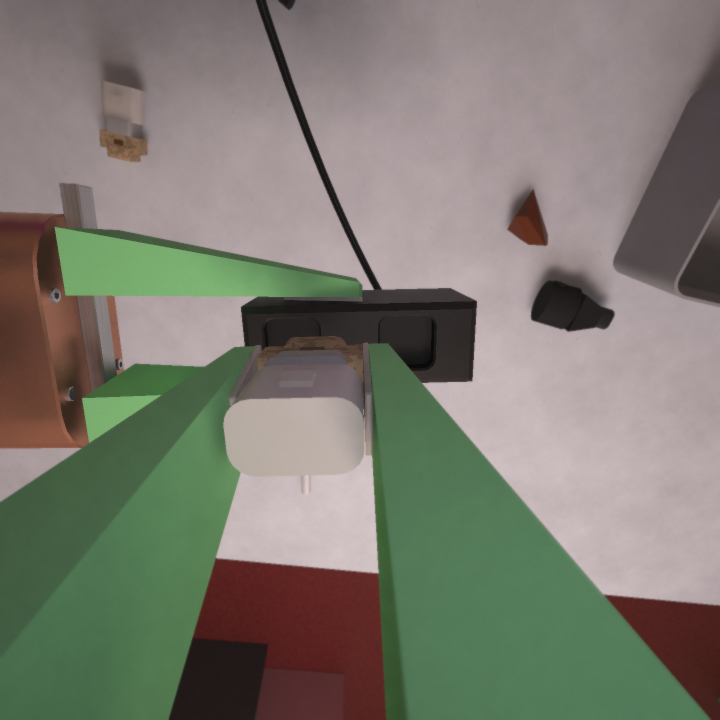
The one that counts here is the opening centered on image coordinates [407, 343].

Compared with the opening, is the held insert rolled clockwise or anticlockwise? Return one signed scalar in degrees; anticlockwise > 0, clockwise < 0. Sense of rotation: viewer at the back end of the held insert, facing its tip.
0

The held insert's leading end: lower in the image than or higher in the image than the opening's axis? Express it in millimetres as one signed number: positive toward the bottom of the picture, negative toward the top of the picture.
2.2

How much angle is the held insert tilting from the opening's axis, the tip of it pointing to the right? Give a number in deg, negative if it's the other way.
0

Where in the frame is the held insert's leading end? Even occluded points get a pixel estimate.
(317, 365)

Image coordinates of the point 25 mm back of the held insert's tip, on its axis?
(308, 393)

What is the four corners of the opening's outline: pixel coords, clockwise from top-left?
(379, 317), (435, 315), (433, 368), (380, 369)

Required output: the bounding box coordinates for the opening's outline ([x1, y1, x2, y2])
[379, 315, 435, 369]

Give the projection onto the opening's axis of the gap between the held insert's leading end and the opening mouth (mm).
19.1 mm

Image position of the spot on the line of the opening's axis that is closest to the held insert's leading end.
(414, 357)

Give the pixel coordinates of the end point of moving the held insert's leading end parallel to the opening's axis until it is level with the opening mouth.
(321, 349)
